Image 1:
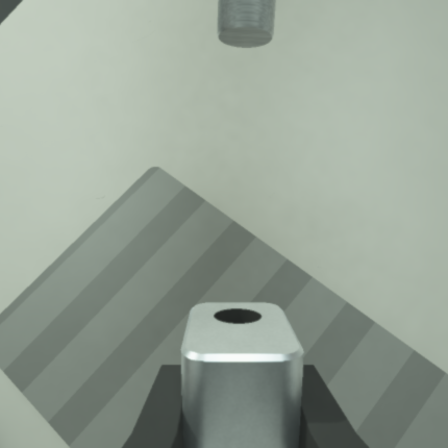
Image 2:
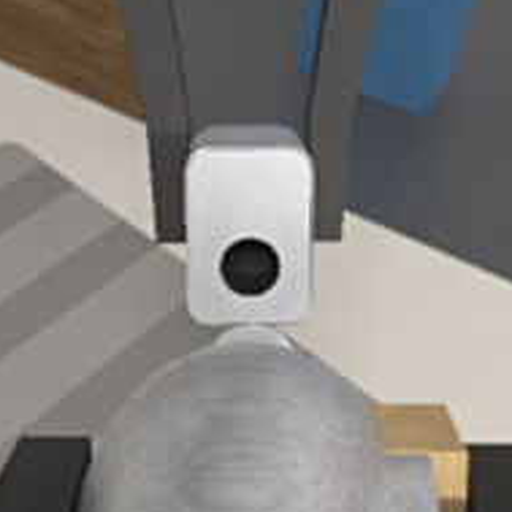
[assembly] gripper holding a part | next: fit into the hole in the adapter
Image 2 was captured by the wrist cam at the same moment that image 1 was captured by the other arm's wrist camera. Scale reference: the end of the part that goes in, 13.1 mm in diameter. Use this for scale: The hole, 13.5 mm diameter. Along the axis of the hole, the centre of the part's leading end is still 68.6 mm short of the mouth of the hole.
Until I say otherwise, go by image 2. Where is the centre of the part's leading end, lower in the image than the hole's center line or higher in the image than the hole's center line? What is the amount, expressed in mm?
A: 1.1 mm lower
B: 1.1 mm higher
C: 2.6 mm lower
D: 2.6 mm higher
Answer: D
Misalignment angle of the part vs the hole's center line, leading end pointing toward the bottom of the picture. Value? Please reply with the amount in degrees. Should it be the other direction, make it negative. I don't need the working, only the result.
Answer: 0
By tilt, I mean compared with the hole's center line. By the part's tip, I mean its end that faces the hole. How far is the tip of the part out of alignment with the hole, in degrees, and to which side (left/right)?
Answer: 2 degrees, right
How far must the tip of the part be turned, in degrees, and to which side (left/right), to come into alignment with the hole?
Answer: 2 degrees, left
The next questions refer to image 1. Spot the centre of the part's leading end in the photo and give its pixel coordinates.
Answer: (245, 38)
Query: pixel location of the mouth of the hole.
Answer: (237, 315)
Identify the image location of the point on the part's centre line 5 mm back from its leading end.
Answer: (246, 13)
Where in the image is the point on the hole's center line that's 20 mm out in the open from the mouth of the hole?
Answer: (238, 244)
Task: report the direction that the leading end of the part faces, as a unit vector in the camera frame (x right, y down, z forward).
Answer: [-0.04, 0.97, 0.23]
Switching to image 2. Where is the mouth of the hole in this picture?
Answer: (250, 267)
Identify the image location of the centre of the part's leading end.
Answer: (252, 364)
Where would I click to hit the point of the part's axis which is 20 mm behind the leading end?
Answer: (250, 417)
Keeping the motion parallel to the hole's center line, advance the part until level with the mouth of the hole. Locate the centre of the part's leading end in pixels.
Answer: (246, 255)
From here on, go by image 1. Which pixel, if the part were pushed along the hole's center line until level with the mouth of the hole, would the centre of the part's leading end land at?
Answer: (241, 318)
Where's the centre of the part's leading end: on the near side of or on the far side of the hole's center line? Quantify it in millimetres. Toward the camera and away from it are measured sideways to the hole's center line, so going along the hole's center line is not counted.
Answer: 2.6 mm to the near side
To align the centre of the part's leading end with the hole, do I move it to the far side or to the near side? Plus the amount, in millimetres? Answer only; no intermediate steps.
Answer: 2.6 mm to the far side
